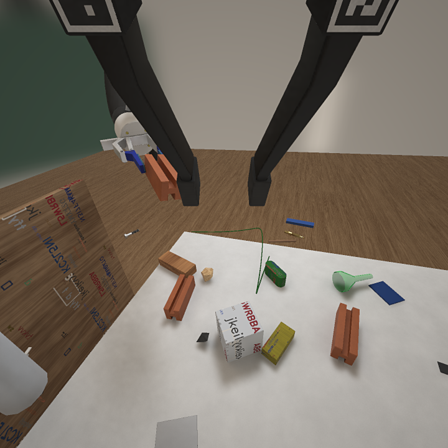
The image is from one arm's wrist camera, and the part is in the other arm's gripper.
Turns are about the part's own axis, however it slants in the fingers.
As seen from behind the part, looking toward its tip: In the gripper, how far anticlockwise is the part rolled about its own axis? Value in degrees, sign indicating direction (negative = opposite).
11
